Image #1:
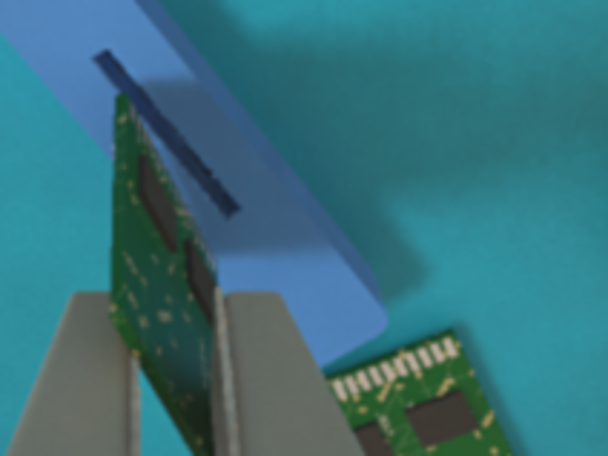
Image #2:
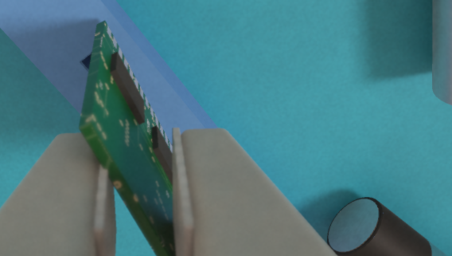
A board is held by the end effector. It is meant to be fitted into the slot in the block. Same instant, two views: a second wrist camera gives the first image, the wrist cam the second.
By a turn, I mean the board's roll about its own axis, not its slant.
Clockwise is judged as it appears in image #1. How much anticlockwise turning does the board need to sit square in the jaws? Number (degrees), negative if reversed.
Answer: -24.8
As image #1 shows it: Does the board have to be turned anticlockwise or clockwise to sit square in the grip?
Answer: Clockwise
